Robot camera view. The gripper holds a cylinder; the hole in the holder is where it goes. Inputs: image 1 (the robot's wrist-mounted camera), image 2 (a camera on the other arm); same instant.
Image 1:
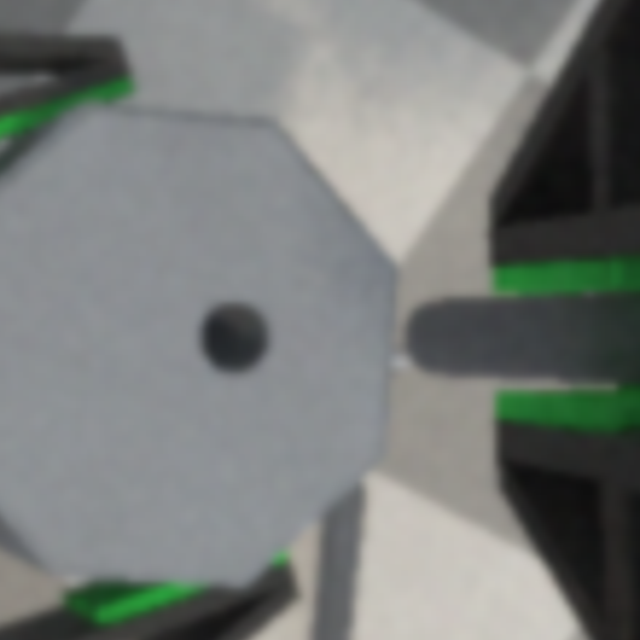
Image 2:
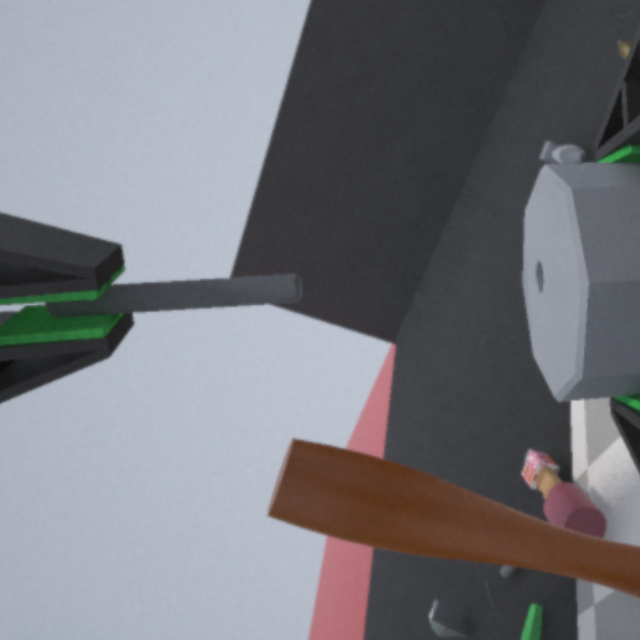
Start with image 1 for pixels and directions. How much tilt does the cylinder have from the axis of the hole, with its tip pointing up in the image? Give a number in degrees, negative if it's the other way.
0
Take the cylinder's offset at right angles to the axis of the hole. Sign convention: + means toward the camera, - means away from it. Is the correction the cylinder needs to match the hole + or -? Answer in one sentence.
The correction is +.
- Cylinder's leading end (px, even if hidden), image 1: (436, 337)
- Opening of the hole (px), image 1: (235, 337)
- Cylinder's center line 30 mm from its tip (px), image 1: (616, 338)
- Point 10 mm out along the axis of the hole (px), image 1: (267, 337)
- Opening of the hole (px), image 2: (539, 277)
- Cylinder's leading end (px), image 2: (300, 288)
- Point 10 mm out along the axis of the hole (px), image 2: (487, 280)
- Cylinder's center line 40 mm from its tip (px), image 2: (67, 301)
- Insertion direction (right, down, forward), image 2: [0.99, -0.06, 0.15]
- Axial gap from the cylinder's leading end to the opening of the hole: 44.5 mm
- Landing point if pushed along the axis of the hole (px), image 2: (536, 274)
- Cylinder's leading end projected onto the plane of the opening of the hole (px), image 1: (260, 336)
